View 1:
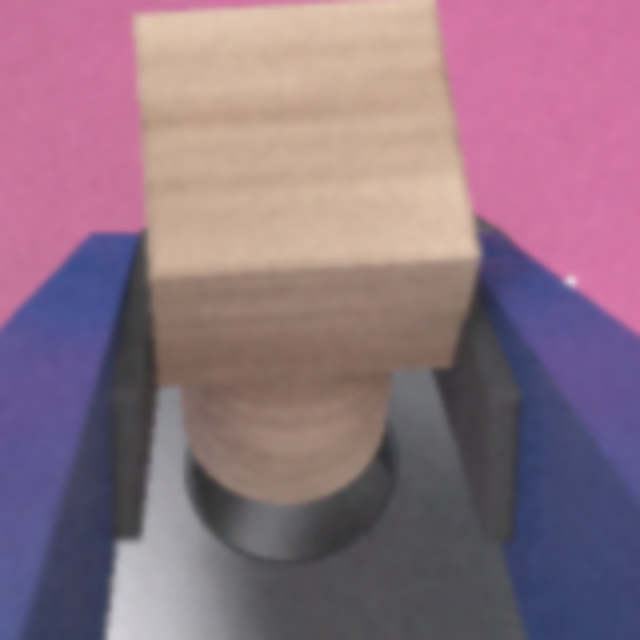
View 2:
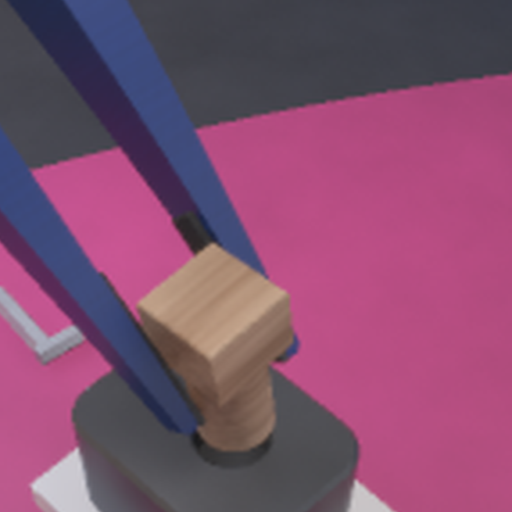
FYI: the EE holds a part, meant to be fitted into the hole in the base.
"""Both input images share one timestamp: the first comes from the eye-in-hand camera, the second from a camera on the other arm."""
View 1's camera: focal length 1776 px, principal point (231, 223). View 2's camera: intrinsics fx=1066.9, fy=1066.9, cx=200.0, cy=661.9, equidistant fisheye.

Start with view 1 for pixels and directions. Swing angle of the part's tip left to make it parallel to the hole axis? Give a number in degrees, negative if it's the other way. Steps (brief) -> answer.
Tip at (283, 407)
30 mm back along its center line: (292, 248)
If it were straight, that would be at (245, 244)
The difference has a component of 45.0 px right
At about 12.49 px/mm, that's 45.0 / 12.49 = 3.6 mm
Its top leans asin(3.6 / 30) = 7° that way, so its tip points left
Answer: -7
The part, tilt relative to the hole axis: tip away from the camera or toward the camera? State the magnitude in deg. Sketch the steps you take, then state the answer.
Tip at (283, 407)
30 mm back along its center line: (292, 248)
If it were straight, that would be at (245, 244)
The difference has a component of 13.3 px toward the camera
At about 10.64 px/mm, that's 13.3 / 10.64 = 1.2 mm
Its top leans asin(1.2 / 30) = 2° that way, so its tip points away from the camera
Answer: away, 2°
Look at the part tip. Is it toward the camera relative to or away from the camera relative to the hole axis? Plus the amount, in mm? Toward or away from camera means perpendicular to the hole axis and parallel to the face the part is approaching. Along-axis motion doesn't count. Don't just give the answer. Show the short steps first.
View 1: tip at (283, 407), hole at (290, 461)
View 2: tip at (235, 418), hole at (231, 434)
Let g be the gap along the axis, d the offset away from view 1's camera, and s the offset to the right in view 1
s ≈ 0.5 mm
In view 1 it looks 5.0 mm out along the axis: 0.42 g + 0.91 d = 5.0
In view 2 it looks 3.9 mm out along the axis: 0.58 g - 0.51 d - 0.63 s = 3.9
Solving: g = 8.6 mm, d = 1.5 mm
Answer: away, 1.5 mm
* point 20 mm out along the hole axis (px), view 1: (268, 368)
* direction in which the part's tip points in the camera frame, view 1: [0.00, 0.51, 0.86]
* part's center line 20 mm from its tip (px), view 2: (226, 371)
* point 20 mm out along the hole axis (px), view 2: (231, 385)
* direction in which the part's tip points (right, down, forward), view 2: [0.13, 0.33, 0.93]
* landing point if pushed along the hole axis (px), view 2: (235, 438)
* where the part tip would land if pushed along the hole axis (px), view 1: (292, 445)
